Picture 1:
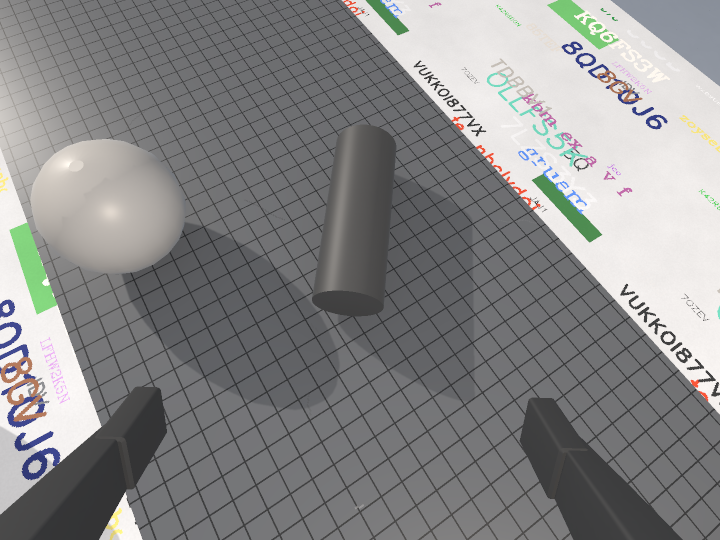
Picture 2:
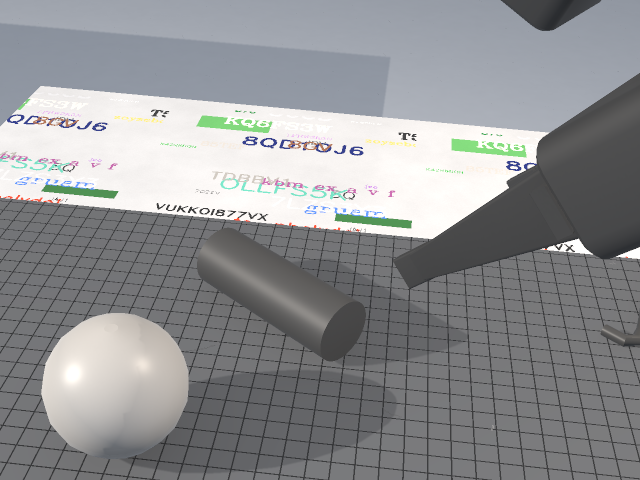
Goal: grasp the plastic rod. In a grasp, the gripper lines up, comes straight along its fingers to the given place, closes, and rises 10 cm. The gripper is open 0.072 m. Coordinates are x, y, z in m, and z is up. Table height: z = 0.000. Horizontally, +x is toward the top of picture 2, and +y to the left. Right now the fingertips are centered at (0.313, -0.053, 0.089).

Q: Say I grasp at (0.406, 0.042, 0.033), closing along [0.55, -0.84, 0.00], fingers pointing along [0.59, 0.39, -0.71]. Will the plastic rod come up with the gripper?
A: No.
